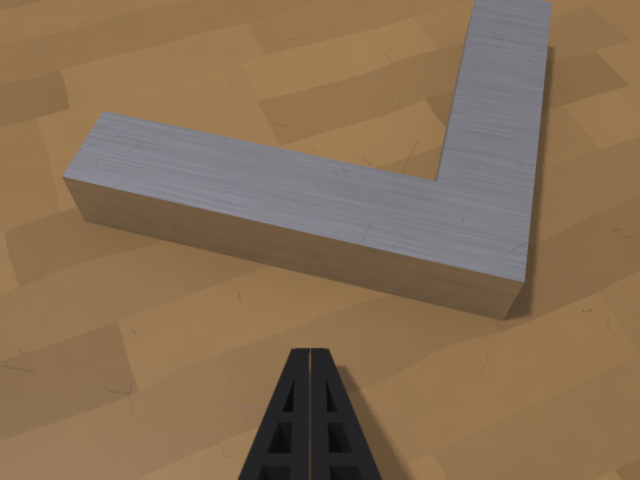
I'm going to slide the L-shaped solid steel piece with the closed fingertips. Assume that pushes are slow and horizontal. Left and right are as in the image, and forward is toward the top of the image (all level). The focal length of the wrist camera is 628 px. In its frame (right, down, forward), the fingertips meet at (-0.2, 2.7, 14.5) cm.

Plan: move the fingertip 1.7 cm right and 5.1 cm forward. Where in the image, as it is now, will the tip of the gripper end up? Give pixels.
(375, 186)

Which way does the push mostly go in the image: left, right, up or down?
up

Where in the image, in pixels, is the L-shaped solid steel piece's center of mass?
(383, 165)

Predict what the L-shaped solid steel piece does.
It slides along with almost no turn.

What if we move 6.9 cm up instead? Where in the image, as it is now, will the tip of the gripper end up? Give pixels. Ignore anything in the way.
(310, 164)

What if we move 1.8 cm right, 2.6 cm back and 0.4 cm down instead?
(392, 479)
